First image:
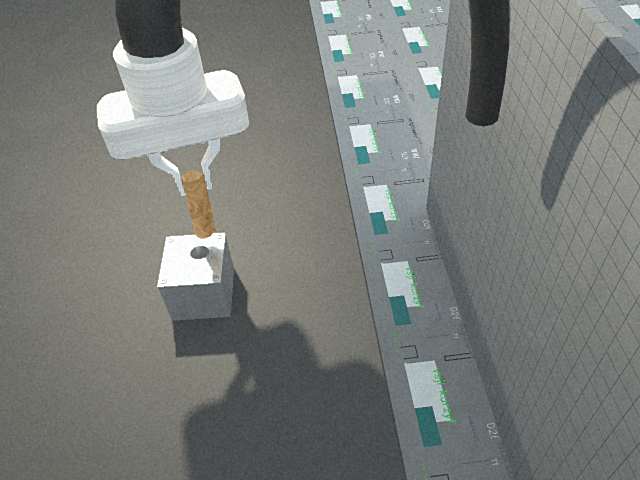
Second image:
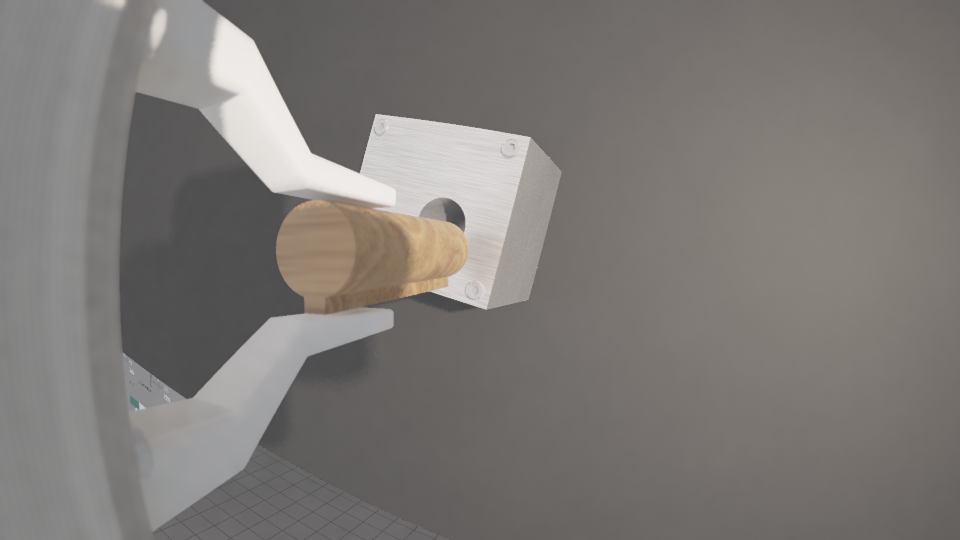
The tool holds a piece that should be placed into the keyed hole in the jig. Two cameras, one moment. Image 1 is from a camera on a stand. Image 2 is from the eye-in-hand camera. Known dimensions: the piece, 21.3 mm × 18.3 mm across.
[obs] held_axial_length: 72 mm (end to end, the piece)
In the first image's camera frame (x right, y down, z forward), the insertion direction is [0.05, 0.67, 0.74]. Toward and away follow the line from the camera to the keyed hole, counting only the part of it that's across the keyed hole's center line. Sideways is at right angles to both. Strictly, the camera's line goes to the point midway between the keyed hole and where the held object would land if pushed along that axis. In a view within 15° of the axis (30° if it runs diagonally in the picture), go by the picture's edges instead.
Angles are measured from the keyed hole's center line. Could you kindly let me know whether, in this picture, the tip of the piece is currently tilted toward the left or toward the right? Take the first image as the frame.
The tip is tilted toward the left.
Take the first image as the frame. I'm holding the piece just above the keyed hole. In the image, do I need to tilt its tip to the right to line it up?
Yes
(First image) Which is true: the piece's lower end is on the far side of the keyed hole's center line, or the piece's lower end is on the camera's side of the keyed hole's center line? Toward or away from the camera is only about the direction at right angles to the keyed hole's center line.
far side
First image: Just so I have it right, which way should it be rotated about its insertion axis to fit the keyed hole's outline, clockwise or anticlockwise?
Clockwise
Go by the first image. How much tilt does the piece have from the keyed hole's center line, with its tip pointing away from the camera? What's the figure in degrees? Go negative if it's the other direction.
-6
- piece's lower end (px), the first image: x=204, y=233
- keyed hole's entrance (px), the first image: x=199, y=252
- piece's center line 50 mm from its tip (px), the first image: x=195, y=194
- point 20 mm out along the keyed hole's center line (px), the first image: x=195, y=239
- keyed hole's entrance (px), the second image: x=440, y=223
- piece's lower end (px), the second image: x=441, y=249
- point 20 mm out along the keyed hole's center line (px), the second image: x=415, y=218
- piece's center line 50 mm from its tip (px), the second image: x=368, y=249
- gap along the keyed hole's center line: 17.1 mm
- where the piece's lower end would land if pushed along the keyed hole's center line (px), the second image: x=461, y=251
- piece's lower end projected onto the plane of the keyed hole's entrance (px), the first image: x=207, y=244
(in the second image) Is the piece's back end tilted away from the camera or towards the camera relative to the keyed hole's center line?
towards
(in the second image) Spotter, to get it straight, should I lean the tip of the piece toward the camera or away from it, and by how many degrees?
Toward the camera, 6°
